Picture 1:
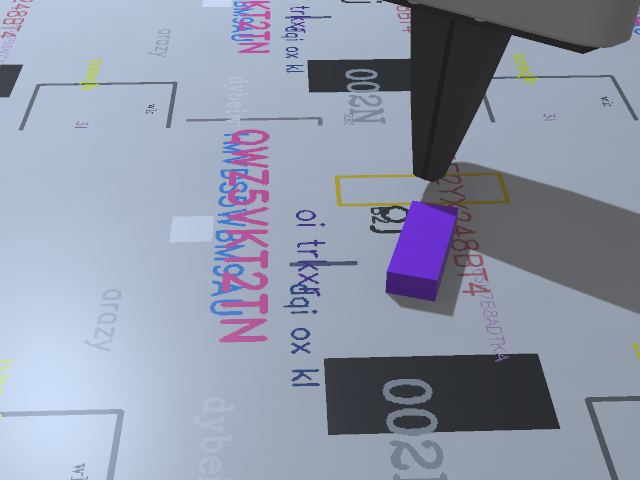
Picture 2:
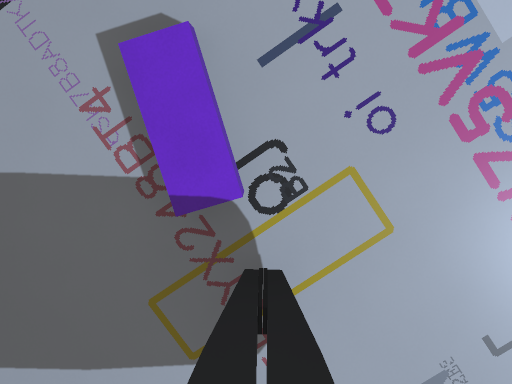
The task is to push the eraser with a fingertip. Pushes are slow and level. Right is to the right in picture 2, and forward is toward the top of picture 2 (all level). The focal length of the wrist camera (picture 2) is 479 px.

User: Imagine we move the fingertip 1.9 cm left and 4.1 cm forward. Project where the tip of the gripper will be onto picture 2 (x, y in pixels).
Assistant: [205, 161]

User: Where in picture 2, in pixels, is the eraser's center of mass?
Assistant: [185, 121]

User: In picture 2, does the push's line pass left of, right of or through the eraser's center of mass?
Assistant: Through it

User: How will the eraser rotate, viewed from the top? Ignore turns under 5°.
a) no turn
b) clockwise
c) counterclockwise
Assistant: a
